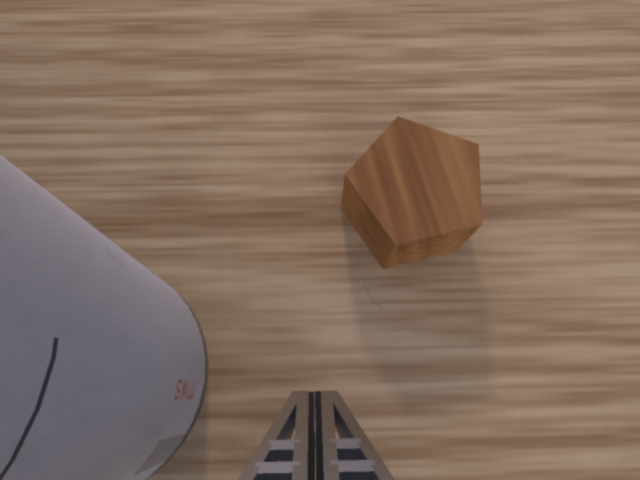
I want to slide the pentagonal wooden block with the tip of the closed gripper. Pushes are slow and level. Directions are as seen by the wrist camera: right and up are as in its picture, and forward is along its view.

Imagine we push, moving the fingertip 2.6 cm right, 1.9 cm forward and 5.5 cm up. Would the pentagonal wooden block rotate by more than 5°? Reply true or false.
false
